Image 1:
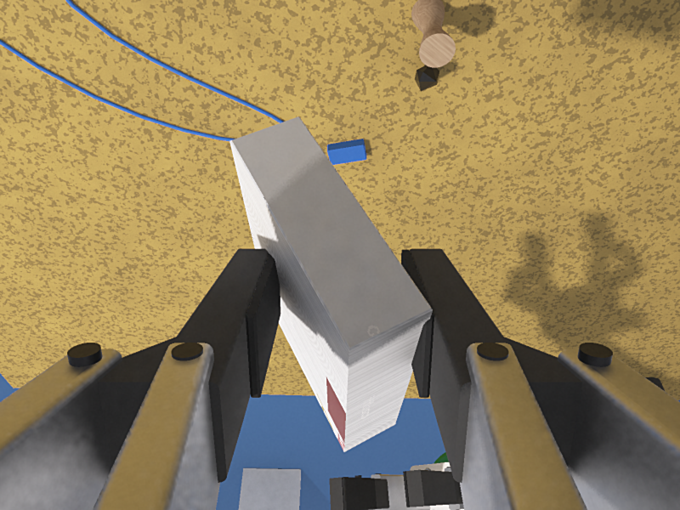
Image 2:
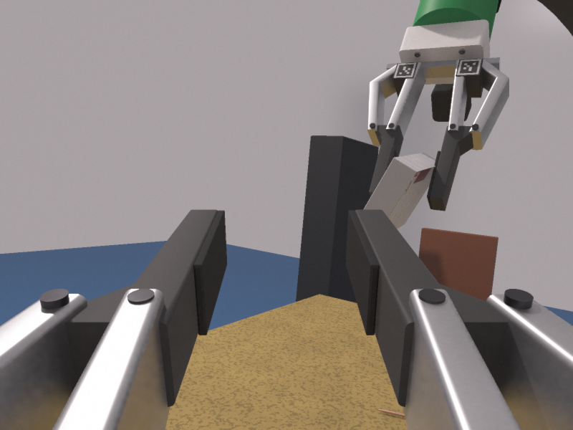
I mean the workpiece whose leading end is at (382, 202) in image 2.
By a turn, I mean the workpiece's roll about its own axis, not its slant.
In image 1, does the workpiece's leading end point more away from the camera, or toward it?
away

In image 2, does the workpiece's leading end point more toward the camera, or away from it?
toward

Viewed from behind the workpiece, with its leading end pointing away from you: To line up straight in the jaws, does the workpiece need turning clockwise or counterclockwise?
clockwise

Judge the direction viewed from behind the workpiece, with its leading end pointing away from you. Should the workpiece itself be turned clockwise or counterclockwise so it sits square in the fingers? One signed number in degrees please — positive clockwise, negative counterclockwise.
28
